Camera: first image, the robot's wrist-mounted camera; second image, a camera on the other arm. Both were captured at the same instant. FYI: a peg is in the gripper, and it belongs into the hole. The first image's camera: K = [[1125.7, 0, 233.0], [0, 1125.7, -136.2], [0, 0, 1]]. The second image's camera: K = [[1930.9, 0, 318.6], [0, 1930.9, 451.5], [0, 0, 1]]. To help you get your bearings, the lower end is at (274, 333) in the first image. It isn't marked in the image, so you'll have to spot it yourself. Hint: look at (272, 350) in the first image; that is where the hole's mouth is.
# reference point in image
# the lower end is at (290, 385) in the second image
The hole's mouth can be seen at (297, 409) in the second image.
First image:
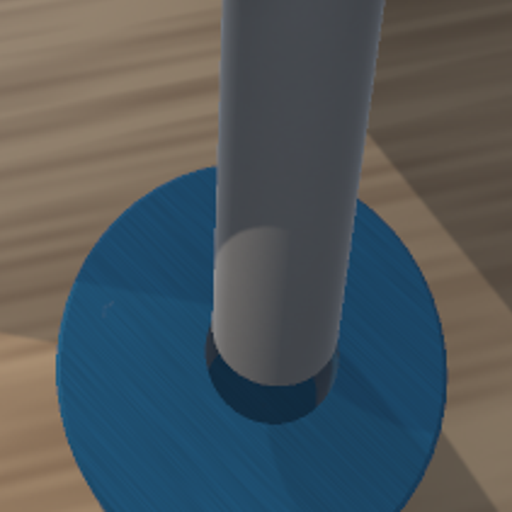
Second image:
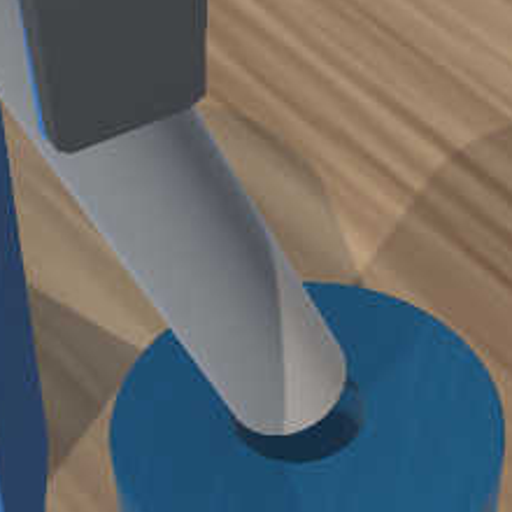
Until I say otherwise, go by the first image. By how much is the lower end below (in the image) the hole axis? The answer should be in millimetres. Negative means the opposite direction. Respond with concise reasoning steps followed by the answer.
Lower end at (274, 333), hole at (272, 350)
Gap along the axis ≈ 5.2 mm
Pushed straight in, it lands at (272, 343)
Its miss has a component of 7.2 px up in the image
Scale that way ≈ 8.08 px/mm
Offset = 7.2 / 8.08 = 0.9 mm
Answer: -0.9

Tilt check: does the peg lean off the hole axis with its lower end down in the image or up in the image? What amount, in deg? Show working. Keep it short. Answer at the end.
Lower end at (274, 333)
50 mm back along its center line: (298, 50)
If it were straight, that would be at (308, 206)
The difference has a component of 167.6 px up in the image
At about 9.77 px/mm, that's 167.6 / 9.77 = 17.2 mm
Its tail end leans asin(17.2 / 50) = 20° that way, so its lower end points down in the image
Answer: Down, 20°
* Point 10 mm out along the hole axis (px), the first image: (277, 332)
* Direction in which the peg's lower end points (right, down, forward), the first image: [-0.03, 0.82, 0.57]
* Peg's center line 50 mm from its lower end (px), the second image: (139, 160)
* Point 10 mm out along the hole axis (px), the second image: (296, 359)
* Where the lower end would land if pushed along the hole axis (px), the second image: (291, 411)
